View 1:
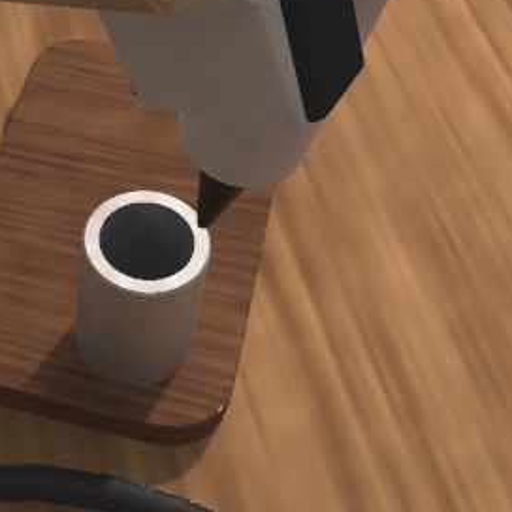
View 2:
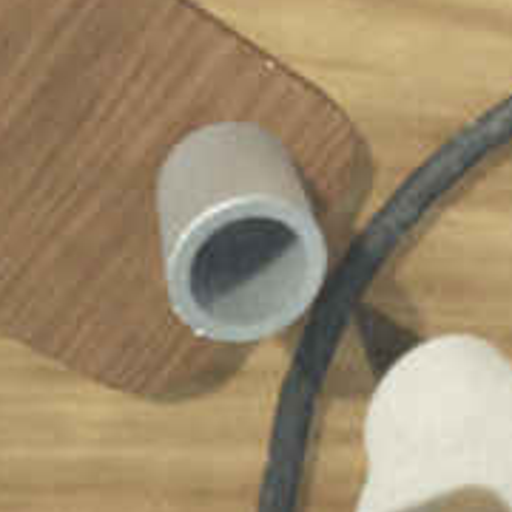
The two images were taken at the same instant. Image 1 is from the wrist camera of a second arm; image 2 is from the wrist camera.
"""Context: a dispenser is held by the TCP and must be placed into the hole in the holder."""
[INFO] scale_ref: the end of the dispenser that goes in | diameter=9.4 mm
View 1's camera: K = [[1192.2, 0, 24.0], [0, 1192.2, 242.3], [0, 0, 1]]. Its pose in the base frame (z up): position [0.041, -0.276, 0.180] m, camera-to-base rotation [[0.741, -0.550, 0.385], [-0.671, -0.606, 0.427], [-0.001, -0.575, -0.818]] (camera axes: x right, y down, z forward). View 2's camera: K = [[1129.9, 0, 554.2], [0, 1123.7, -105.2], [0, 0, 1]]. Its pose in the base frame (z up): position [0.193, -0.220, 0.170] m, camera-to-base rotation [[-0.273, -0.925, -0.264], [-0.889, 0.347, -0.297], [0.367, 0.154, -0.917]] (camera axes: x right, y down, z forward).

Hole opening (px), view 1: (146, 240)
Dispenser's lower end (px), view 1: (203, 222)
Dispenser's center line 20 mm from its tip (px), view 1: (237, 143)
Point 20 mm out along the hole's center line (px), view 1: (158, 155)
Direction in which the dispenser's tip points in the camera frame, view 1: [-0.07, 0.46, 0.89]
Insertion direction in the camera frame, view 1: [0.00, 0.57, 0.82]
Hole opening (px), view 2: (249, 270)
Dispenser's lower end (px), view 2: (356, 305)
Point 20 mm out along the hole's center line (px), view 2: (271, 356)
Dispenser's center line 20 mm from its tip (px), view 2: (428, 396)
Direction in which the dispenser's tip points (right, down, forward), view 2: [-0.51, -0.14, 0.85]
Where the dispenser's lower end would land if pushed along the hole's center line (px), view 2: (330, 244)
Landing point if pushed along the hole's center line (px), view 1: (190, 287)
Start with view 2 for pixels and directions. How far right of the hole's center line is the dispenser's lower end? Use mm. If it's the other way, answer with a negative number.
10
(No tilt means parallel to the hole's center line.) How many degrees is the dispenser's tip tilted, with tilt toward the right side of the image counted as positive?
-9°
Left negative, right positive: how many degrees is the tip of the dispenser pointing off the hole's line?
-9°
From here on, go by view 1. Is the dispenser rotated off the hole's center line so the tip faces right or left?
Left
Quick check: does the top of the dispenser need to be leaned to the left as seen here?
Yes.
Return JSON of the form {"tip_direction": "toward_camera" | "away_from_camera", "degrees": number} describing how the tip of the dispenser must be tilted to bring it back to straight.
{"tip_direction": "toward_camera", "degrees": 7}
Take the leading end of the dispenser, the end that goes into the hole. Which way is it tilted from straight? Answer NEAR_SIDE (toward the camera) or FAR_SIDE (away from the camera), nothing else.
FAR_SIDE
